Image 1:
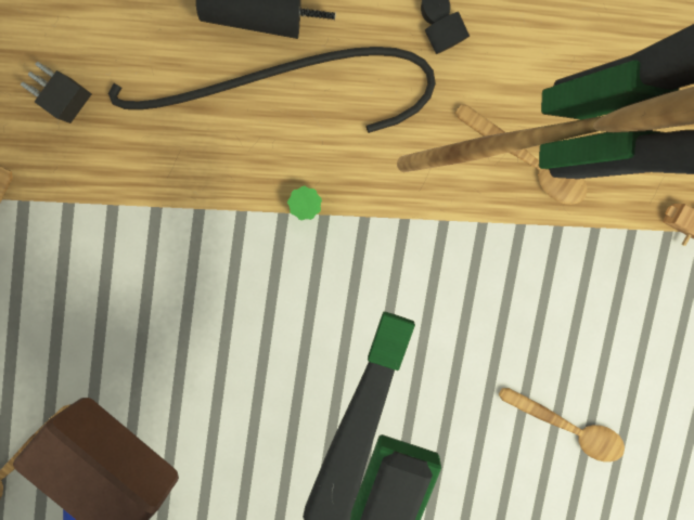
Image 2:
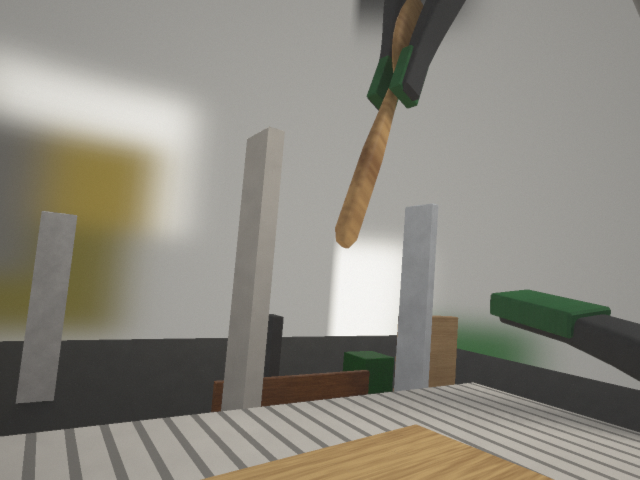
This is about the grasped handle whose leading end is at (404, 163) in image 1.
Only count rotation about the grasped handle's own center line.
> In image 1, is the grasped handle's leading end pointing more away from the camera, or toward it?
away

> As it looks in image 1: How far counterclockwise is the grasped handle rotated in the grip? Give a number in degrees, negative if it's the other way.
15.6

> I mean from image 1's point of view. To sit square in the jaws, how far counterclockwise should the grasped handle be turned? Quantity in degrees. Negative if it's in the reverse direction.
-15.6

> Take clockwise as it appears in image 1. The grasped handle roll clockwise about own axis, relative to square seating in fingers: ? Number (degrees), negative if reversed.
-15.6

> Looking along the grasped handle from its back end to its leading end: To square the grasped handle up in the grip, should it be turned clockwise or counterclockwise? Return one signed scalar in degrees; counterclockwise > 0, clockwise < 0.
-15.6
